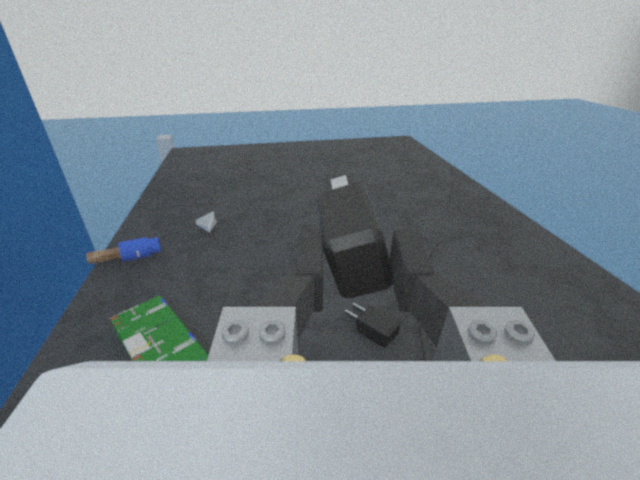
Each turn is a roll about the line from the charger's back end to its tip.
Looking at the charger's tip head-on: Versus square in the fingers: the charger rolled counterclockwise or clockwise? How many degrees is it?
Clockwise, 16.6 degrees

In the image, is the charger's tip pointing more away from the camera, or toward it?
Away

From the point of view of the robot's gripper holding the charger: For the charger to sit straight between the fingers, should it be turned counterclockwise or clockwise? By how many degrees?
Clockwise, 16.6 degrees
